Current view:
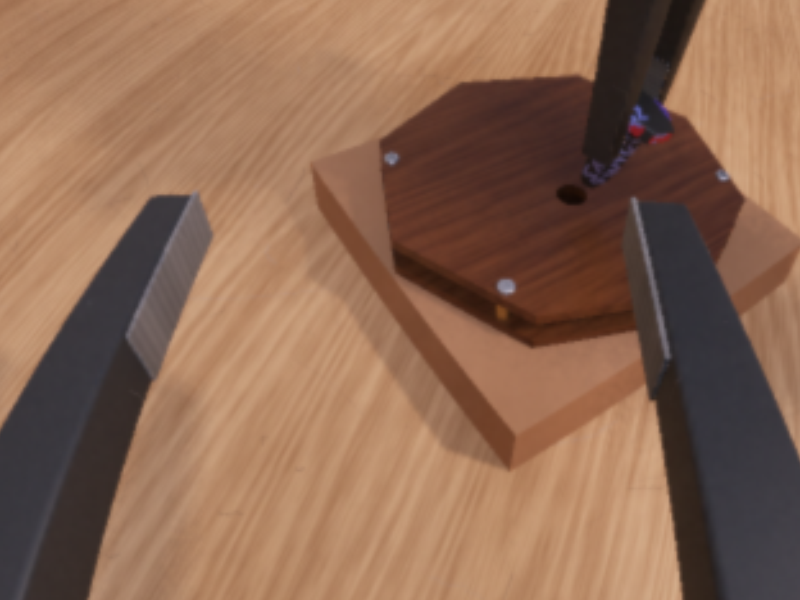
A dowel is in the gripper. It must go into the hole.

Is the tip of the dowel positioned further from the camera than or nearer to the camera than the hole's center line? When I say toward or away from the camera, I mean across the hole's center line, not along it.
Nearer
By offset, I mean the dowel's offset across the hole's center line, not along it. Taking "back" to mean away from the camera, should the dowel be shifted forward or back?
back
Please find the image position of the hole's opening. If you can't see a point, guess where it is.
(571,194)
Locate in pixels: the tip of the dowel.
(588,180)
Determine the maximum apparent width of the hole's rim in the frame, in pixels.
32
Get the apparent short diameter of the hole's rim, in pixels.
20
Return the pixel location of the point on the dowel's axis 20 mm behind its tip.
(620,142)
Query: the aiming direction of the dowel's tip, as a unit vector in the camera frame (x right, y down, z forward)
[-0.45, 0.60, 0.66]
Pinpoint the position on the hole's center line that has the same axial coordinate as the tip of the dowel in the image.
(575,173)
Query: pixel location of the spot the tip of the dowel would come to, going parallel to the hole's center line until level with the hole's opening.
(584,202)
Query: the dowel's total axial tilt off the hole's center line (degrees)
24
